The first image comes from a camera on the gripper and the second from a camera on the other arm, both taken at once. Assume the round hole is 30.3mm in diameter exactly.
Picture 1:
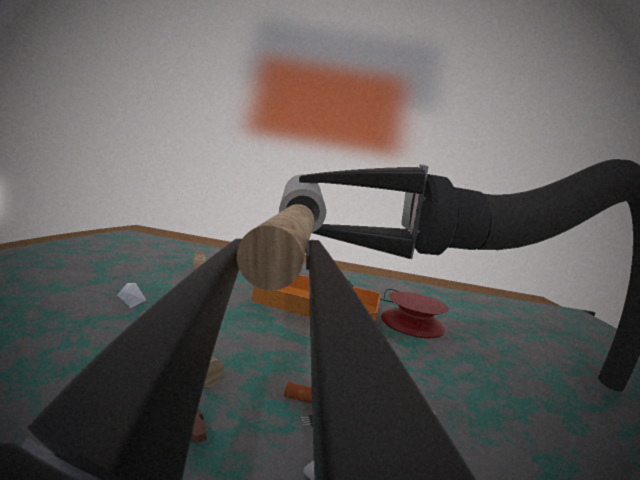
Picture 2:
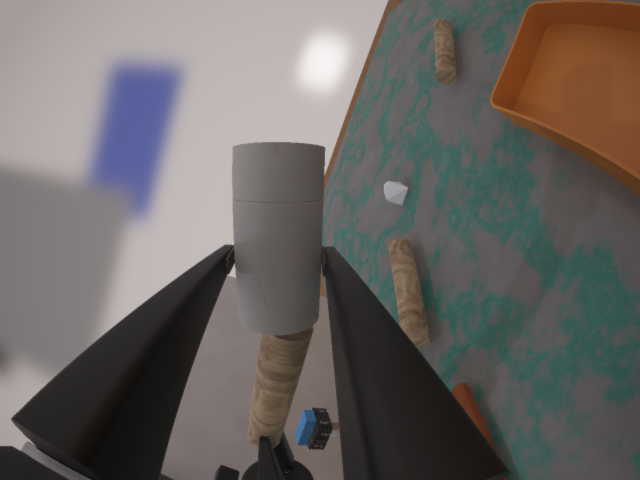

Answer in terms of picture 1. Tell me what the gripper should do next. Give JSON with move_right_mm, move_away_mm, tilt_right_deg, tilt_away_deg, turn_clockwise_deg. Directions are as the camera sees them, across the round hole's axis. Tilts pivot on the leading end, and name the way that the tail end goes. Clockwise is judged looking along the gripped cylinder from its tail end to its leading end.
{"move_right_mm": 4.0, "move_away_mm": -4.7, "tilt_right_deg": 5, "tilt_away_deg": 11, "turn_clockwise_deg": 0}
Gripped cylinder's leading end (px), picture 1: [297, 220]
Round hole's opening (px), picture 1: [302, 212]
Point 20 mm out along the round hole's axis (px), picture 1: [302, 219]
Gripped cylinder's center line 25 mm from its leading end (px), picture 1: [294, 224]
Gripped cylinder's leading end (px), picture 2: [288, 324]
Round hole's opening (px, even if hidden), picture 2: [279, 313]
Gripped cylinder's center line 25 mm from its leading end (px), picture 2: [281, 356]
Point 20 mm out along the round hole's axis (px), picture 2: [280, 344]
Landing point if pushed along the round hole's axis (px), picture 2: [288, 310]
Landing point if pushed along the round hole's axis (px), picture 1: [297, 217]
